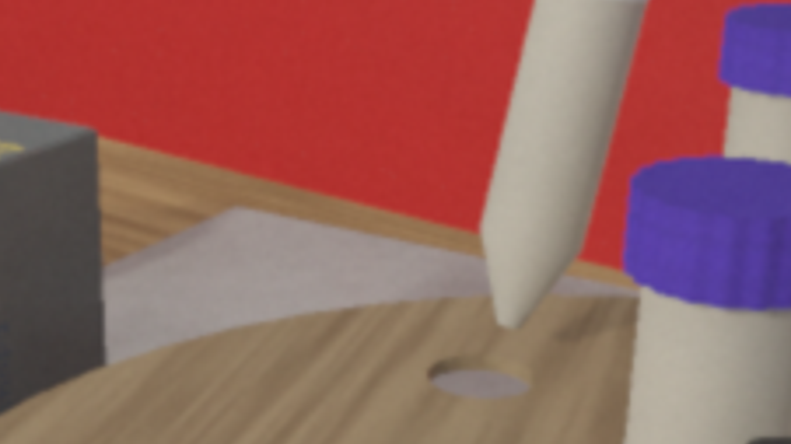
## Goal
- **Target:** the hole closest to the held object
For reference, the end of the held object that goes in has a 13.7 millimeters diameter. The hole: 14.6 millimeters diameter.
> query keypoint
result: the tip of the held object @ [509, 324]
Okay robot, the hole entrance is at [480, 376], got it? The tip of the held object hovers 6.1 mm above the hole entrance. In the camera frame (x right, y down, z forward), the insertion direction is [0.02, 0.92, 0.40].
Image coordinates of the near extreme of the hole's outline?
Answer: [479, 397]

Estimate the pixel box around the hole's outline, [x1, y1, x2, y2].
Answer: [427, 355, 535, 398]

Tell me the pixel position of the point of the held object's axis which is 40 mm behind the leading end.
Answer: [582, 35]

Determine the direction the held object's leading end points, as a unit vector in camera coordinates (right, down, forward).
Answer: [-0.16, 0.93, 0.33]

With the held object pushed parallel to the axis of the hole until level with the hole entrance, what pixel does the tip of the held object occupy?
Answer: [506, 364]

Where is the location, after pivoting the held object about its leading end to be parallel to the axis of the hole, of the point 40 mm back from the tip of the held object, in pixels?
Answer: [529, 34]

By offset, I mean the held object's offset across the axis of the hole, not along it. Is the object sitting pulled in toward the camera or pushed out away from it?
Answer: Pushed out away from the camera, 4.6 mm.

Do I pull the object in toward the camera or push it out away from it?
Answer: Pull it in toward the camera, 4.6 mm.

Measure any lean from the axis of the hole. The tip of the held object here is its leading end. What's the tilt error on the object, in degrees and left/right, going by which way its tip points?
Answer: 10° left

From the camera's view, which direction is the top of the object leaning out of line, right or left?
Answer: Right

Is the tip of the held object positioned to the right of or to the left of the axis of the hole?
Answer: right

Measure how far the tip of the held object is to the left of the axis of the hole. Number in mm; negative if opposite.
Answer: -3.4

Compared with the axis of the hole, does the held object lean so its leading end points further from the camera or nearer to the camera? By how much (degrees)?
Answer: nearer, 6°

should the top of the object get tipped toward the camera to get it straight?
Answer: yes
